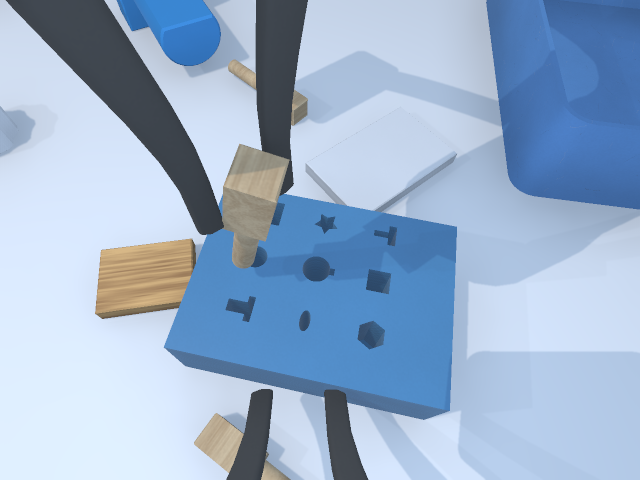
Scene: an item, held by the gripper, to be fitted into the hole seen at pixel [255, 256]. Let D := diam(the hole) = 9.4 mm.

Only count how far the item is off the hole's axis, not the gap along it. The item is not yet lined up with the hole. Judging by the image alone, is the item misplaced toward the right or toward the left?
Toward the left
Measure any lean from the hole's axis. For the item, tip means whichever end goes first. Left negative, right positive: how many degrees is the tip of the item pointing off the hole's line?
-8°
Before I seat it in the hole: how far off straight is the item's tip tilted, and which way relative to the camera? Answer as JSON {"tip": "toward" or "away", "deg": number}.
{"tip": "away", "deg": 8}
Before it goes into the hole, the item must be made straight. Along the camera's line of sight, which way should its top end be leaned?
Away from the camera
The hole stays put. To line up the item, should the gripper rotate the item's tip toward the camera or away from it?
Rotate the tip 8° toward the camera.
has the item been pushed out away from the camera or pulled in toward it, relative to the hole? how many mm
pulled in toward the camera, 6.0 mm
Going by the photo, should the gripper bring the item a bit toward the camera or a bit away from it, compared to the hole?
A bit away from the camera, 6.0 mm.
